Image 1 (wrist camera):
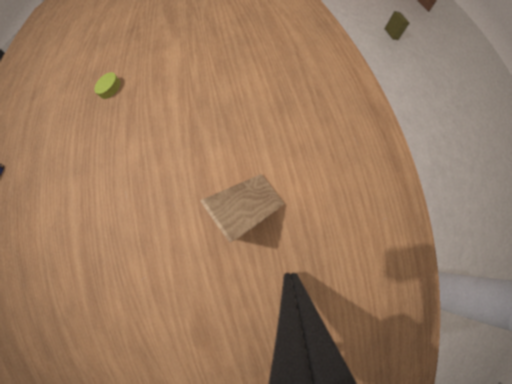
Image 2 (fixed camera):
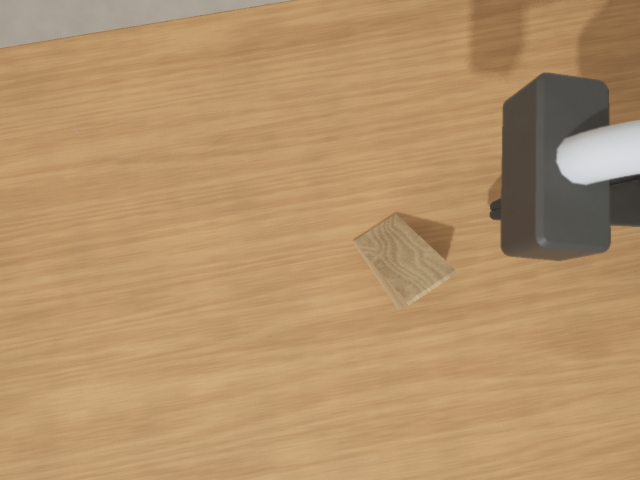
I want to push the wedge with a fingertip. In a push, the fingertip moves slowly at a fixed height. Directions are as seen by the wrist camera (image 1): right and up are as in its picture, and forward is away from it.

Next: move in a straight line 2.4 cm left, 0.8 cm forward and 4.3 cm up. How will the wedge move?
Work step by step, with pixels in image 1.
The push goes from (290, 274) to (257, 215).
In image 1, it goes mostly up.
The center of mass is at (240, 209).
The push's line passes right of the center of mass.
Pushing up, right of the center of mass, turns it counterclockwise.
Answer: It slides, and turns counterclockwise by about 10° (seen from above).
